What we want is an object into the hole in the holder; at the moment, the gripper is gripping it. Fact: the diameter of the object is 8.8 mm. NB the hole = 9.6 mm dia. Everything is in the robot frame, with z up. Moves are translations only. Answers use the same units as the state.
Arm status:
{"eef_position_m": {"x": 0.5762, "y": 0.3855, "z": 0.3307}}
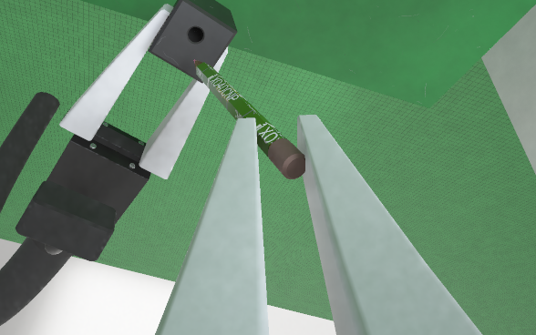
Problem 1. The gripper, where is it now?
{"x": 0.5762, "y": 0.3855, "z": 0.3307}
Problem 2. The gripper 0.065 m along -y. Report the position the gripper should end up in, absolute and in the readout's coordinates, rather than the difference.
{"x": 0.5762, "y": 0.3205, "z": 0.3307}
